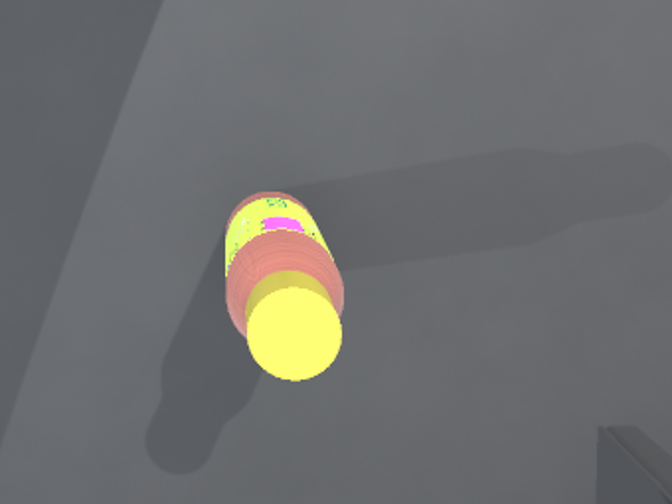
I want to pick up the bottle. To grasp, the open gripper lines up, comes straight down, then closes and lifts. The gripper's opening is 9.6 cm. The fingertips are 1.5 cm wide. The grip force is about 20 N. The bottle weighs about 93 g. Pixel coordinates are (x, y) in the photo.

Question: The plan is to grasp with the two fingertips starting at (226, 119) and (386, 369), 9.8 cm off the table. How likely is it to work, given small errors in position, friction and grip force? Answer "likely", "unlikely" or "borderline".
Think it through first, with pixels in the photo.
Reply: Way in: clear.
The fingers overlap it by 2.2 cm from their tips.
They only catch its edge, so the first finger pushes it aside.
Answer: unlikely
